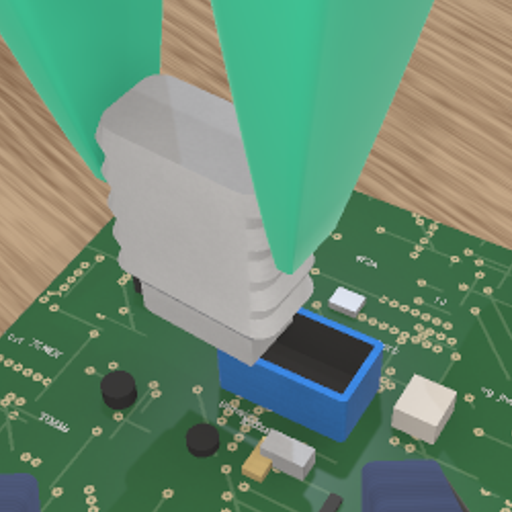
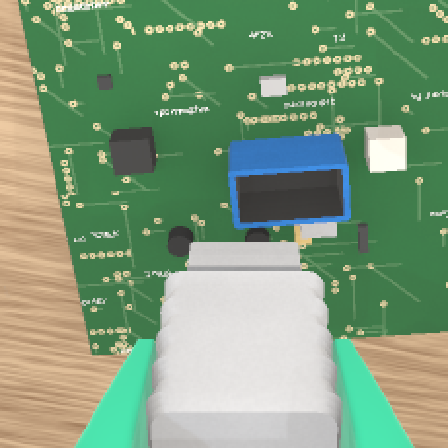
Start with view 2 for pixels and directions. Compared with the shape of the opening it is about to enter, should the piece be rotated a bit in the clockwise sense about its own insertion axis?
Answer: No

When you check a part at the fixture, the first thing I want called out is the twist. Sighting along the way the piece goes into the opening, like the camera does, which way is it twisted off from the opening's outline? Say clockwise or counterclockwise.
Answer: clockwise

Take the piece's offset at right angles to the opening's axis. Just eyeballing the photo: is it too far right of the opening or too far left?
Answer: It's too far left.

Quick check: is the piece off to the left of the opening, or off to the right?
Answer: It's off to the left.

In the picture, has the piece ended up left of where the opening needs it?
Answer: Yes

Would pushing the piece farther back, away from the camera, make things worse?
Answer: Yes

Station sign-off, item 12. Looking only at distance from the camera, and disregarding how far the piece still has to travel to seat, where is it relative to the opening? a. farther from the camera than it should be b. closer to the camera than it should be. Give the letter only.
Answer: a

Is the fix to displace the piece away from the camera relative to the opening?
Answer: No
